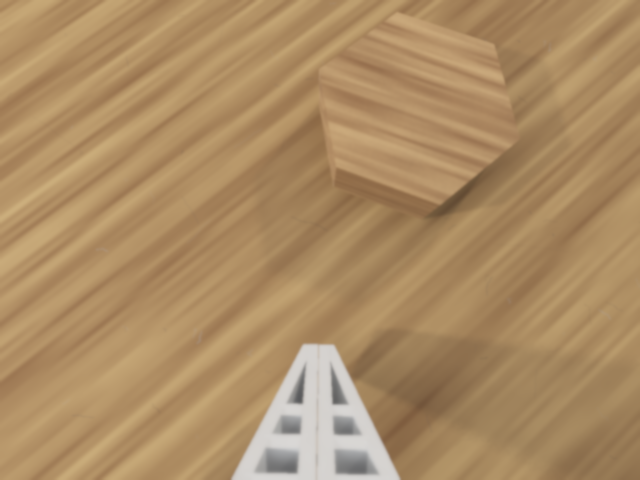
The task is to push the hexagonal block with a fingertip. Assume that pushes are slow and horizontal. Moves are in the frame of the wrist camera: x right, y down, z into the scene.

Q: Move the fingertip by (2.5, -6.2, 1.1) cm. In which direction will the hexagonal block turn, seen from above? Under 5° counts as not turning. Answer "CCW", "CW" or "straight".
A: straight
